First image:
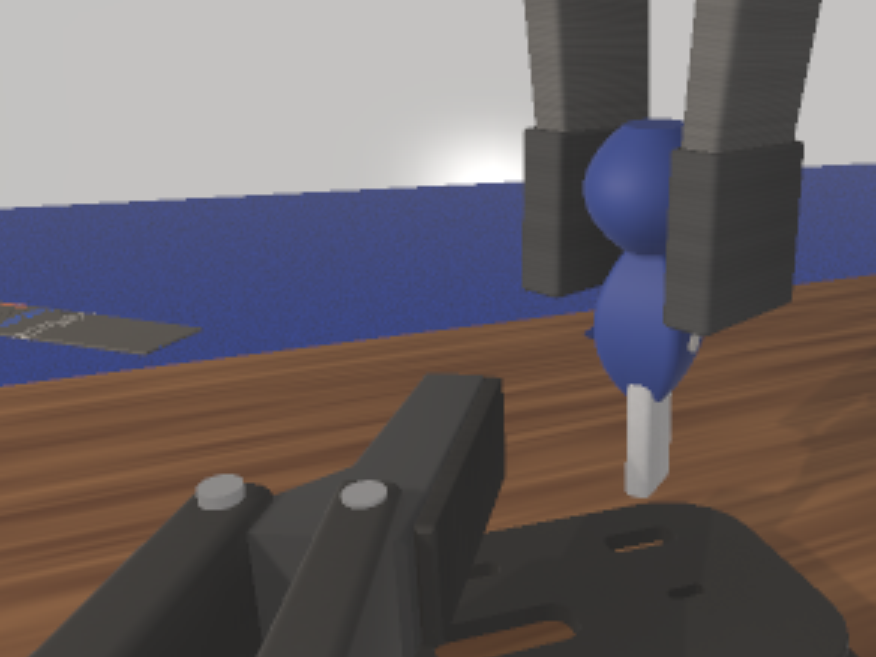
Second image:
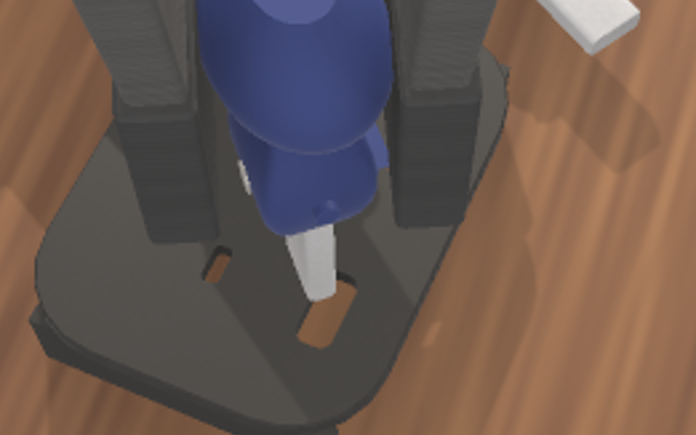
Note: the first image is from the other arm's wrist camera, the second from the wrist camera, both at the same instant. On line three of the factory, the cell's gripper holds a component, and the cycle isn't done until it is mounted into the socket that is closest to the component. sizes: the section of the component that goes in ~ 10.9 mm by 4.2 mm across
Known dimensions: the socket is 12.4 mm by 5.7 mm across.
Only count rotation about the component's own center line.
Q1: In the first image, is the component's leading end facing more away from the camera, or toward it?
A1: Away
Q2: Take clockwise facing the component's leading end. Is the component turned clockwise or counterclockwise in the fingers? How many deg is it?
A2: Clockwise, 15°
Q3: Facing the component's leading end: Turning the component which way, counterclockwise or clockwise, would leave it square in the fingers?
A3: Counterclockwise
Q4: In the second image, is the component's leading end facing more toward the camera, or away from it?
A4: Away
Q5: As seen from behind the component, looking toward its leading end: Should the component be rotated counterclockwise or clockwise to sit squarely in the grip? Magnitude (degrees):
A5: Clockwise, 15°
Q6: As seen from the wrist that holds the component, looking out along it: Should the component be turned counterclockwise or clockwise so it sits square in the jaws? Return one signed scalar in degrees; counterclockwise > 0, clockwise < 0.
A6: -15
